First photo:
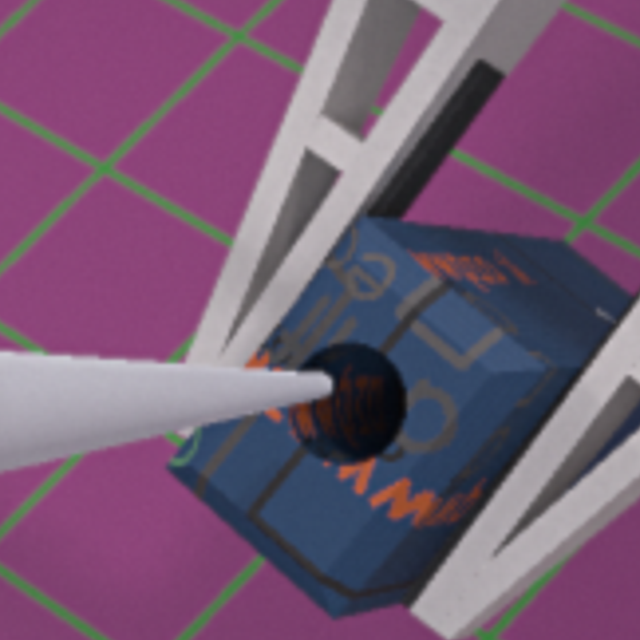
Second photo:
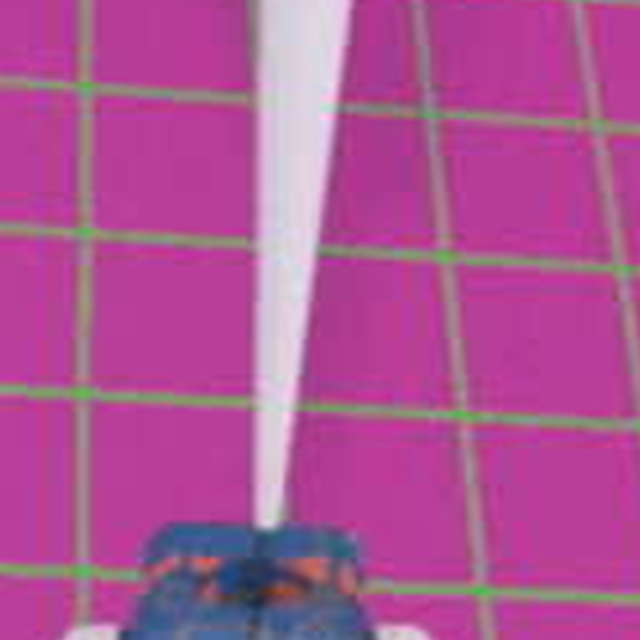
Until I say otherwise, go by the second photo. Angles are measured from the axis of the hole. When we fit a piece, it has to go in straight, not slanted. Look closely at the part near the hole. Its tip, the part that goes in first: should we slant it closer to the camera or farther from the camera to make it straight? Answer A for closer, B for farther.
B
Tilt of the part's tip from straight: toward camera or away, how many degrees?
Toward, 4°
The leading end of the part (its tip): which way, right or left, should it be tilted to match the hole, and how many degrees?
Right, 3°
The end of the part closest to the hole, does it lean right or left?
It leans left.
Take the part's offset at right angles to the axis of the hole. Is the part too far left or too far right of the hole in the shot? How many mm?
Right, 1 mm
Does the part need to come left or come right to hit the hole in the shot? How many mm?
Left, 1 mm
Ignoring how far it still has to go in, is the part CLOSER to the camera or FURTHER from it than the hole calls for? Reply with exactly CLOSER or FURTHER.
CLOSER
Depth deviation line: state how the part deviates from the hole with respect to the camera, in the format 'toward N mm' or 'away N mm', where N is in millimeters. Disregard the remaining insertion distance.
toward 1 mm
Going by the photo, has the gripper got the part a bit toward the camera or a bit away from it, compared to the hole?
A bit toward the camera, 1 mm.
